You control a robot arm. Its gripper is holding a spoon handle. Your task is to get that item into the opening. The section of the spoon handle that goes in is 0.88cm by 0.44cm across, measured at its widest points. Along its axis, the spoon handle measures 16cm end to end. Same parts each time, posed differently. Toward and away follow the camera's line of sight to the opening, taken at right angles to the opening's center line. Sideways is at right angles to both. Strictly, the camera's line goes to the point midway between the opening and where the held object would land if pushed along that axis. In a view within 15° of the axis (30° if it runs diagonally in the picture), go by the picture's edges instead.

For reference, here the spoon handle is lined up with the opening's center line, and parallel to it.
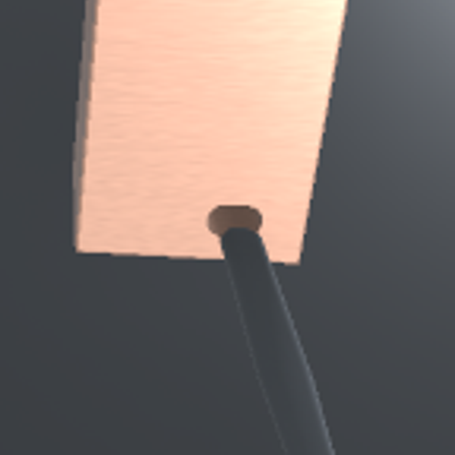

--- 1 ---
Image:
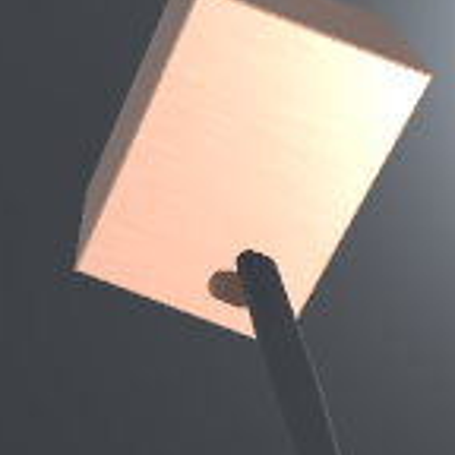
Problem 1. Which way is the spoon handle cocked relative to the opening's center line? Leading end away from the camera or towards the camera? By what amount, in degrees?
0°

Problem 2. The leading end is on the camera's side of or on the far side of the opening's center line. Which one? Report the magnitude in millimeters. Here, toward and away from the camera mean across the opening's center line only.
7.0 mm to the camera's side

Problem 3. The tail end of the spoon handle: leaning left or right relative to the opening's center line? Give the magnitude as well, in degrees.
3° right

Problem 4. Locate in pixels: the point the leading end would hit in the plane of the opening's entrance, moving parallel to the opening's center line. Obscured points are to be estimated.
[253, 256]

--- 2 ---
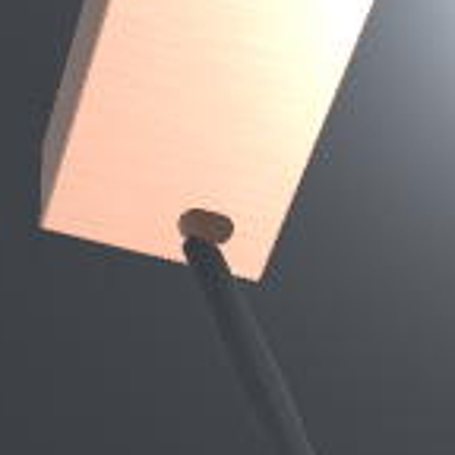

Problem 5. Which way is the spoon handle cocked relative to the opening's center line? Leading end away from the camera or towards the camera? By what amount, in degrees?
0°

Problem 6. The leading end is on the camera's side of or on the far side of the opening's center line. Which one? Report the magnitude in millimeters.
3.1 mm to the far side

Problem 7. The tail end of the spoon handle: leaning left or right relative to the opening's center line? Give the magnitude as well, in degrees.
4° right

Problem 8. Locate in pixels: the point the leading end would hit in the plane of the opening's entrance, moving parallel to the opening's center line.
[198, 242]

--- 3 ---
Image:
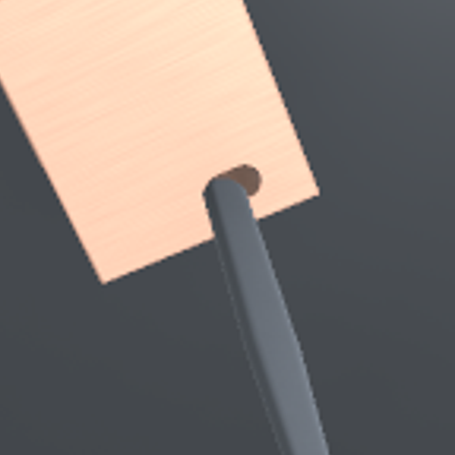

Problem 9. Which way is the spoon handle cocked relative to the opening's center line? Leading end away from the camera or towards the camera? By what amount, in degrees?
6° towards

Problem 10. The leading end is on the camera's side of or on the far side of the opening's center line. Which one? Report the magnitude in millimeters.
1.6 mm to the camera's side

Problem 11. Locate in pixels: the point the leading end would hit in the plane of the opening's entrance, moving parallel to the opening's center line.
[221, 183]

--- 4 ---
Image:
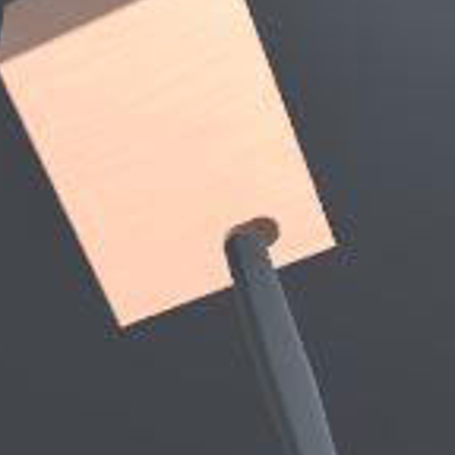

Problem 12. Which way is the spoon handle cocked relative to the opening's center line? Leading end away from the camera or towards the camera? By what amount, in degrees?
1° away

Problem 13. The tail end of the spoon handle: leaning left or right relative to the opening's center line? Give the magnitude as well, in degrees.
0°

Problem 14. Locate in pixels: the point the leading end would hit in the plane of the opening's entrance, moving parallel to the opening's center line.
[242, 239]
